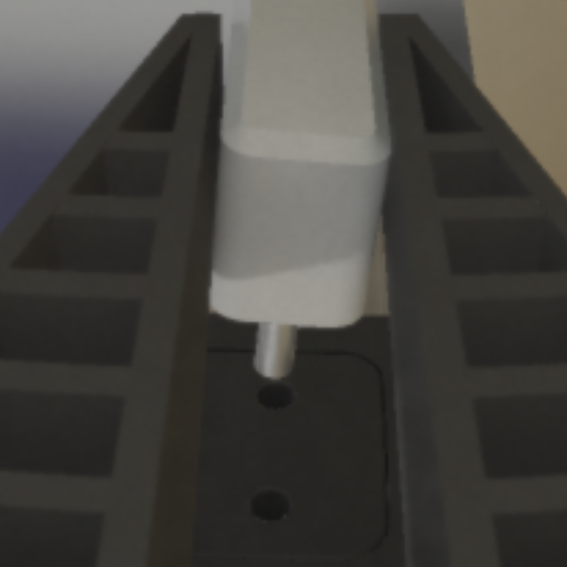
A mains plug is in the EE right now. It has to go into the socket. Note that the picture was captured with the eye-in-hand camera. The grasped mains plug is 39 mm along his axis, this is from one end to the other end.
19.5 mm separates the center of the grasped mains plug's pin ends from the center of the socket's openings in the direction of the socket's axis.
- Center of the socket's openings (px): [272, 446]
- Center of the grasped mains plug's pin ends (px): [274, 313]
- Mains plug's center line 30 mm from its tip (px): [299, 109]
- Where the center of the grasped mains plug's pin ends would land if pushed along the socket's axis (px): [276, 418]
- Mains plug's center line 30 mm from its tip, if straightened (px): [272, 110]

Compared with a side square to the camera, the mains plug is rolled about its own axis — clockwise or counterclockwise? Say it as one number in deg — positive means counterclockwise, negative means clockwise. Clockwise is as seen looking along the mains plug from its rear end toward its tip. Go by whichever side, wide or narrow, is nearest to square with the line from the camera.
+4

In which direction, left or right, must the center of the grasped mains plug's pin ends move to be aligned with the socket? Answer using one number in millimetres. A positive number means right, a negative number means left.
-0.5

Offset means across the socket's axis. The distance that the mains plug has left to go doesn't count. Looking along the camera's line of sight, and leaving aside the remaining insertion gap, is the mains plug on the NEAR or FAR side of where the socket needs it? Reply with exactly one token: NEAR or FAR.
FAR

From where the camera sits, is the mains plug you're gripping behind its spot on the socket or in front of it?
Behind

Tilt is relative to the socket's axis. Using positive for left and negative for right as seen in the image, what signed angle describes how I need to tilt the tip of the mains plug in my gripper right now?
-6°

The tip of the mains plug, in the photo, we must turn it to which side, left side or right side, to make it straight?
right

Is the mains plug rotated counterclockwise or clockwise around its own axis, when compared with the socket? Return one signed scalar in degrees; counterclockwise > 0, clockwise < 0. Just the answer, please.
+1
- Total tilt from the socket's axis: 6°
